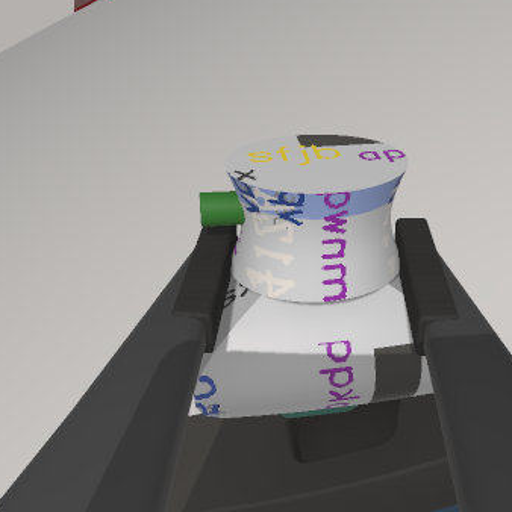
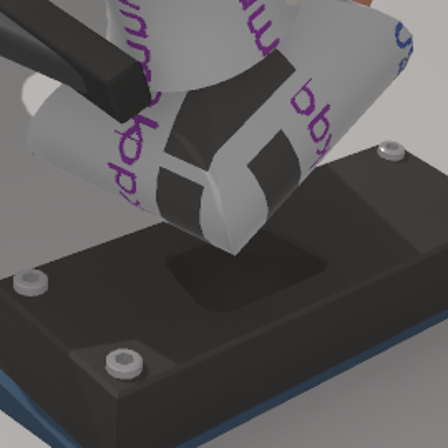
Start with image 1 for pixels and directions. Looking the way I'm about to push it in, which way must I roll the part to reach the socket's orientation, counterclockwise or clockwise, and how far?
Clockwise, 11°.

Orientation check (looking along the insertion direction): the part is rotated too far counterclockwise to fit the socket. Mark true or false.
True

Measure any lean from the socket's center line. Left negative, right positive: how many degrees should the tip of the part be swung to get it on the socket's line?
21°

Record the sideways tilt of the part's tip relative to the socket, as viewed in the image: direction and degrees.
Left, 21°

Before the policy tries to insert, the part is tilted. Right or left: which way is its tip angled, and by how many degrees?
Left, 21 degrees

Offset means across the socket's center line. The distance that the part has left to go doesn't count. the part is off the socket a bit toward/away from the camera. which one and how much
toward, 2.7 mm

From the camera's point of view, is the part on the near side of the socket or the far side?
The near side.

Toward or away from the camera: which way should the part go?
Away from the camera

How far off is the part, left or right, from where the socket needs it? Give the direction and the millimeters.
2.9 mm left

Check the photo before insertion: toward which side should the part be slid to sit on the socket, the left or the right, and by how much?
The right, 2.9 mm

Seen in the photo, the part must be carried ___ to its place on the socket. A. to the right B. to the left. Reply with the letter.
A
